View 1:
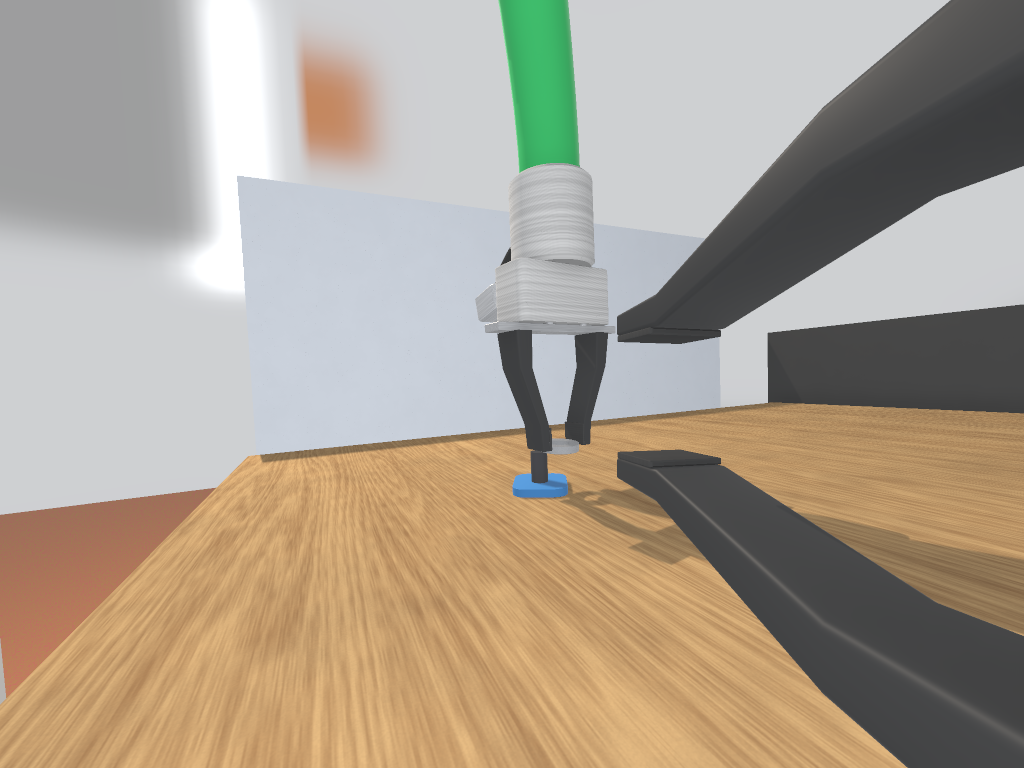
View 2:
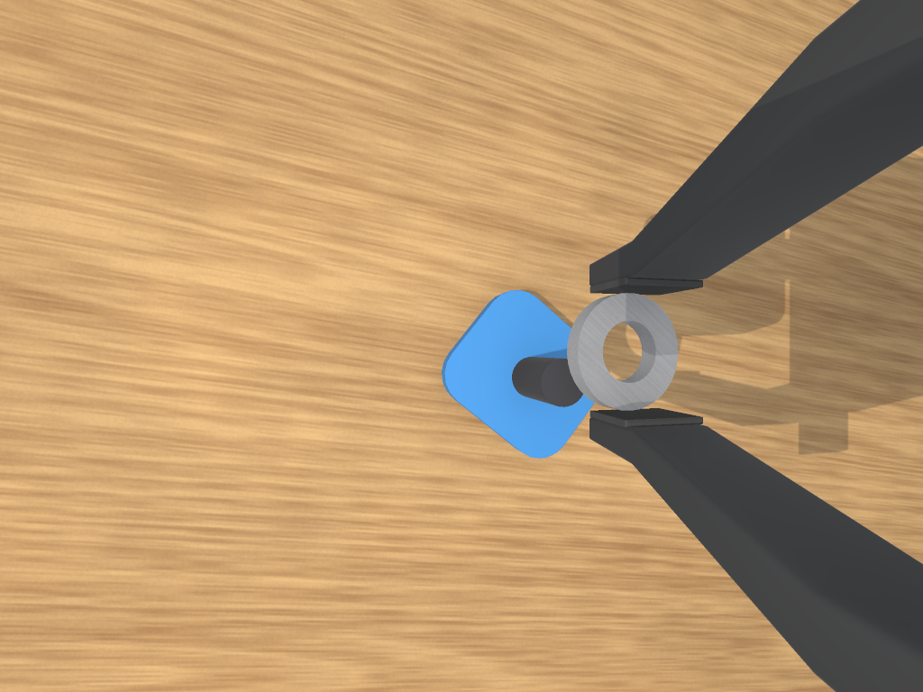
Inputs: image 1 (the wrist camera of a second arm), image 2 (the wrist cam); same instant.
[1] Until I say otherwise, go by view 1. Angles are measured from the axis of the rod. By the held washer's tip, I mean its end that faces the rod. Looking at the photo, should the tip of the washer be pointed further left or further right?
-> It should be pointed further right.

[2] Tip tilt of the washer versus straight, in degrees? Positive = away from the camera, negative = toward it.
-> +2.7°

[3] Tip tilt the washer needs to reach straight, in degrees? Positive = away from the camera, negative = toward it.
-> -2.7°

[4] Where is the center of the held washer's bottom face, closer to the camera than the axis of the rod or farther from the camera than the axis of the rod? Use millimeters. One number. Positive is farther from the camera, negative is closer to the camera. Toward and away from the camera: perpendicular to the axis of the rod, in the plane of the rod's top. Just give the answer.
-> -6.4

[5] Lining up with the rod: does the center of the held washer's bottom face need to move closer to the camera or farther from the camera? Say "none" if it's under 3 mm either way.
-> farther
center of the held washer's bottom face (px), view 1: [558, 449]
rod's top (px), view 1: [538, 451]
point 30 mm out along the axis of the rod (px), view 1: [537, 414]
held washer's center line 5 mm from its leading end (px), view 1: [558, 443]
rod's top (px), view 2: [563, 382]
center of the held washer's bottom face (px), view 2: [616, 351]
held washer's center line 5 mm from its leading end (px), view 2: [628, 351]
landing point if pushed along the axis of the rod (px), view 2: [612, 351]
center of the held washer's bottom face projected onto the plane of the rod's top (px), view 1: [558, 452]

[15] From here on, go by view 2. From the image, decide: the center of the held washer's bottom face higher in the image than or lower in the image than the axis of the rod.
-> higher

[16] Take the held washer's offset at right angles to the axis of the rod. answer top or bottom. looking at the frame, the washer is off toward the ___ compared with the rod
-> top
